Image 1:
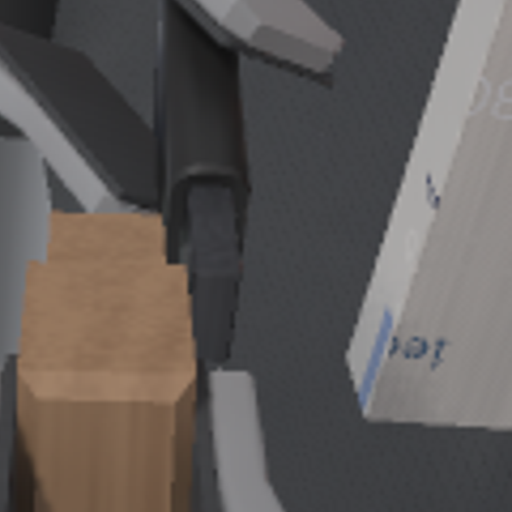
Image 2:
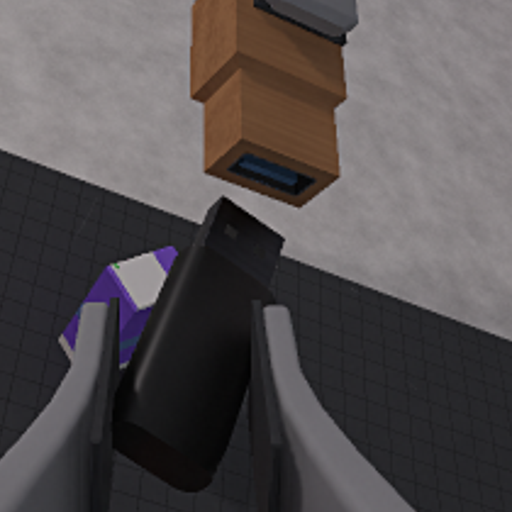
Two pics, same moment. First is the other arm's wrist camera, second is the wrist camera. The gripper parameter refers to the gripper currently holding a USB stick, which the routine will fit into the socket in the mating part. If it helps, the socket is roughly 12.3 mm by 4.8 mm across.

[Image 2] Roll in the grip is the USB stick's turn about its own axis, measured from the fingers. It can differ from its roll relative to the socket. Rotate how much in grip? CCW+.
+31°
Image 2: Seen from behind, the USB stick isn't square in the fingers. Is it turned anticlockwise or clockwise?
clockwise
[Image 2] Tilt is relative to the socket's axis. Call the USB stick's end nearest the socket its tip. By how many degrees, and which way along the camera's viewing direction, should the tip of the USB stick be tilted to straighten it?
13° toward the camera
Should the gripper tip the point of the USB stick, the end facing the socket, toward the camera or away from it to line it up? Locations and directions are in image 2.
Toward the camera
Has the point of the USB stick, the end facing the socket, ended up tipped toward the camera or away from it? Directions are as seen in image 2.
Away from it
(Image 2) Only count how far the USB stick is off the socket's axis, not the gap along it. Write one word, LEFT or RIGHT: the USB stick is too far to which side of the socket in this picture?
LEFT
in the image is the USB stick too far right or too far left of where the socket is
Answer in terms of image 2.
too far left
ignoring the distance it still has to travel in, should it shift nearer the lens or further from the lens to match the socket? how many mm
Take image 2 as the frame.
nearer the lens, 10 mm
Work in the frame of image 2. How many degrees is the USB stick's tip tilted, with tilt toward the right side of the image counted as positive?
16°
